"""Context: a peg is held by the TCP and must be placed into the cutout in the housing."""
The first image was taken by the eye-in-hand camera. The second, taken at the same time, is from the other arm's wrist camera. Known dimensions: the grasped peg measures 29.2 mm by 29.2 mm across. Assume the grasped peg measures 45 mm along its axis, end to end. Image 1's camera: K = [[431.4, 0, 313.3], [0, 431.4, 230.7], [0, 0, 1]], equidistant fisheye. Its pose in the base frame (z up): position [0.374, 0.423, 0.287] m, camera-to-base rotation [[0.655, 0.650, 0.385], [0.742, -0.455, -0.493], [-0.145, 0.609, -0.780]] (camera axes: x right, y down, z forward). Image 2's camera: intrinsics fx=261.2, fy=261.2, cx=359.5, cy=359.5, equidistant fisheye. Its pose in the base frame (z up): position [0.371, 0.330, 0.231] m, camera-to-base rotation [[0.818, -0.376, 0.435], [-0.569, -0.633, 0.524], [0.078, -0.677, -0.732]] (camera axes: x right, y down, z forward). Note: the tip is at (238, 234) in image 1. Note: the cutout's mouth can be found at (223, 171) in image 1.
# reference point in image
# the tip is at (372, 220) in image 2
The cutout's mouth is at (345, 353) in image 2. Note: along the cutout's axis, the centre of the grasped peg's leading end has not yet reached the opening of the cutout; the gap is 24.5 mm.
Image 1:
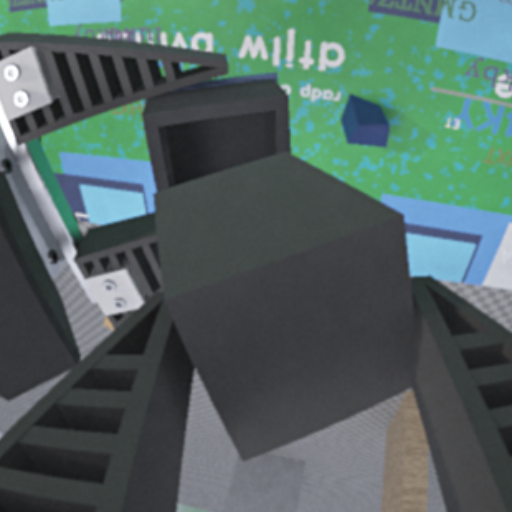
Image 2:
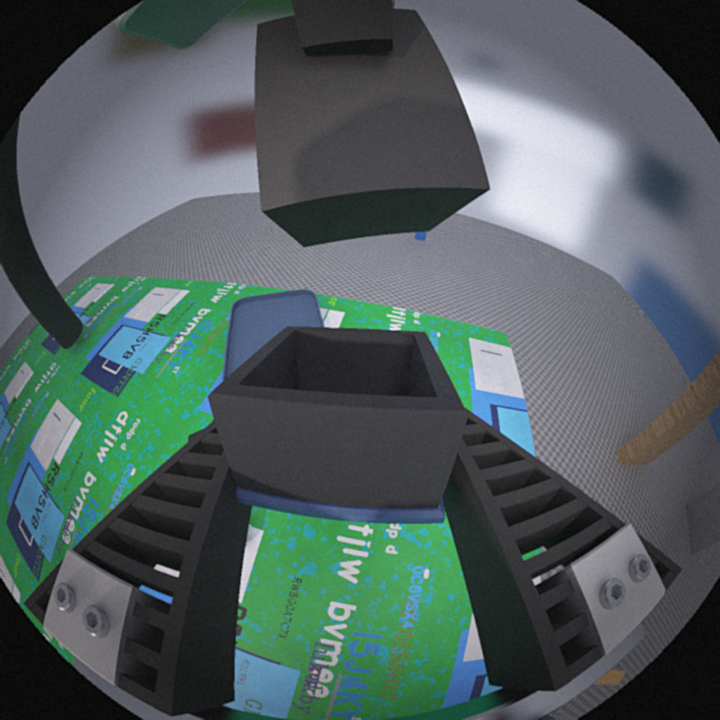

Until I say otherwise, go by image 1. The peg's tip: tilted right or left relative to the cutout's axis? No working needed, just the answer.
Left
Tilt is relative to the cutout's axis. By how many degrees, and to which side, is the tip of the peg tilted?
7.3° to the left
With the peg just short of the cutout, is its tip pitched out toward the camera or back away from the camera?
Back away from the camera
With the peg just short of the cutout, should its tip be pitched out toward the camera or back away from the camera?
Out toward the camera
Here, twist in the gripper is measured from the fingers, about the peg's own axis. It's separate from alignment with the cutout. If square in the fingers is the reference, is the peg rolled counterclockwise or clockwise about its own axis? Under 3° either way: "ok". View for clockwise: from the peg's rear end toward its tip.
Counterclockwise
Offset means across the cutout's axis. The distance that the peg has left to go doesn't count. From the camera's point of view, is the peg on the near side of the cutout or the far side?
The far side.
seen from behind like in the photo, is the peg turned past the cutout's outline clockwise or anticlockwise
anticlockwise
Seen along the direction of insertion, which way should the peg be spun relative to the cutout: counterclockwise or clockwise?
It should be spun clockwise.
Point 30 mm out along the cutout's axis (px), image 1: (236, 230)
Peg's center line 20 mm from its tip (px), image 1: (263, 273)
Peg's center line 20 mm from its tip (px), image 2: (355, 128)
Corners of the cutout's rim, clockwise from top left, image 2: (237, 384), (294, 329), (414, 334), (437, 397)
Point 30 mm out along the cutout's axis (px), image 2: (346, 190)
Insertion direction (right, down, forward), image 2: [-0.02, 0.92, 0.39]
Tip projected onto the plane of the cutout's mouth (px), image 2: (368, 353)
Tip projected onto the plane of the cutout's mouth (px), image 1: (227, 186)
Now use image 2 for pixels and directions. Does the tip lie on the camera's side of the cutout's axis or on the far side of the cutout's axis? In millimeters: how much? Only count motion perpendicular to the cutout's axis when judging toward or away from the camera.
0.2 mm to the far side
